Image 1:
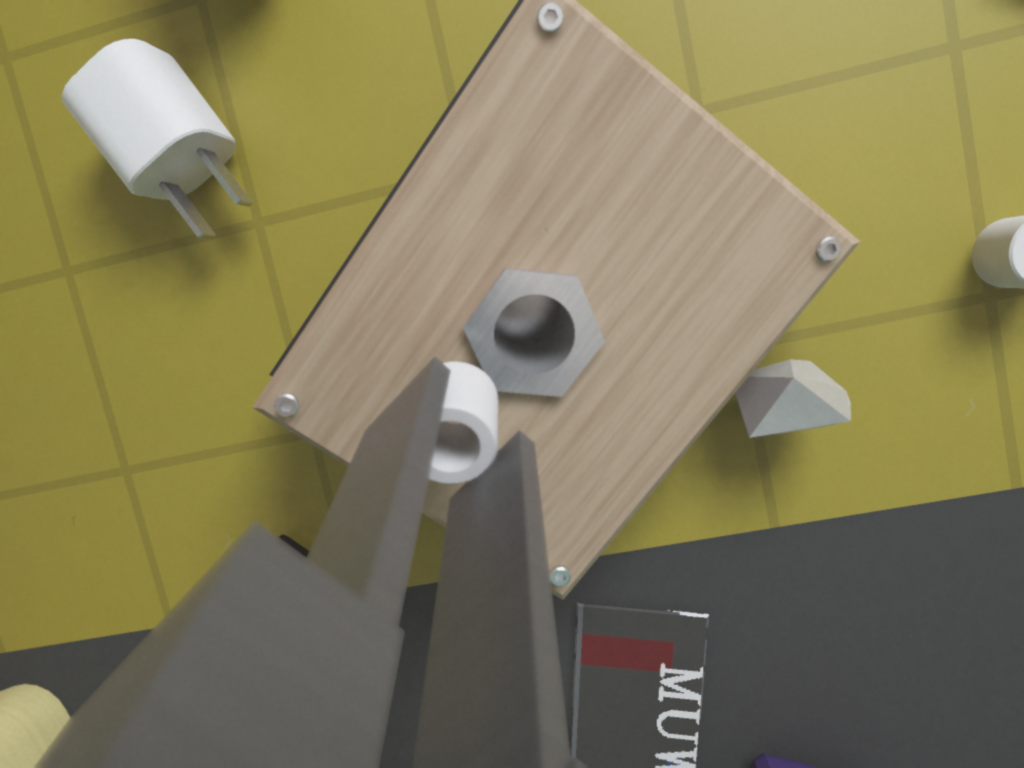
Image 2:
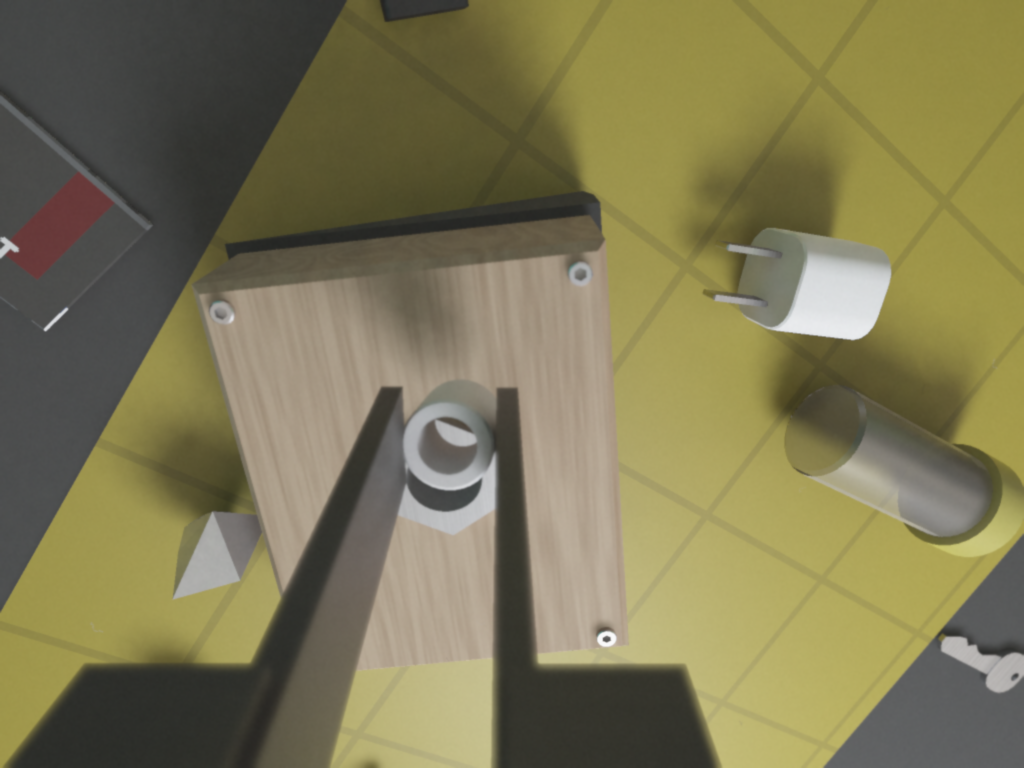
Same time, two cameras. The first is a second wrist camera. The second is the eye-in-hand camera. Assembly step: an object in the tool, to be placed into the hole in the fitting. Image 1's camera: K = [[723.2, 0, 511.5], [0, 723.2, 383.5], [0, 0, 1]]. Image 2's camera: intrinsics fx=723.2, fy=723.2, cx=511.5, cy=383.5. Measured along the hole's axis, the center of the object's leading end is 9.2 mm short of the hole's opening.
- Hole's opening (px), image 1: (534, 334)
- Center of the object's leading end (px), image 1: (455, 400)
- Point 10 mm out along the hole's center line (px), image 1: (539, 346)
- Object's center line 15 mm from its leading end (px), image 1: (450, 442)
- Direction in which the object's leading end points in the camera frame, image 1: [-0.01, -0.46, 0.89]
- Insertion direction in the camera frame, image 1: [-0.06, -0.28, 0.96]
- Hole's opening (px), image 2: (444, 479)
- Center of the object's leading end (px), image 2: (461, 420)
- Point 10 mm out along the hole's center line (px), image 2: (440, 504)
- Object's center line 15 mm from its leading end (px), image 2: (448, 443)
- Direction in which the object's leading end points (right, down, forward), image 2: [0.08, -0.22, 0.97]
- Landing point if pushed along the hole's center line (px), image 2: (464, 400)
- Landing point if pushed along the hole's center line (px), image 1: (456, 386)

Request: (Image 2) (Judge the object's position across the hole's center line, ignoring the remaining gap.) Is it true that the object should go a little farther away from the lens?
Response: Yes

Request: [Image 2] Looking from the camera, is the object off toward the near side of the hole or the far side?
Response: Near side

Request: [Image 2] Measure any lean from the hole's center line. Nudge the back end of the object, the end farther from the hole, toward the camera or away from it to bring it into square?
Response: Away from it

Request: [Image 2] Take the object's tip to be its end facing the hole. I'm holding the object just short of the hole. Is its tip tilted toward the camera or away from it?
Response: Away from the camera.

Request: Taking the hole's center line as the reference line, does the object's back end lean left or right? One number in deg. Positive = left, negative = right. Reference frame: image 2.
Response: 7

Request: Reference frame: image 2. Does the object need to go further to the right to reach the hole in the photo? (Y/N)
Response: N

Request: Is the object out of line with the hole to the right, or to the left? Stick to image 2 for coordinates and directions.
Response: right

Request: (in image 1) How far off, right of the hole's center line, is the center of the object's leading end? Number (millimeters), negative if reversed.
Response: -15.7

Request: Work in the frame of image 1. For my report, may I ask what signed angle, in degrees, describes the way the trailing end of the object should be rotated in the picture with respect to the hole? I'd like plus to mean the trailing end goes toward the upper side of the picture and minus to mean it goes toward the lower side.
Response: +11°
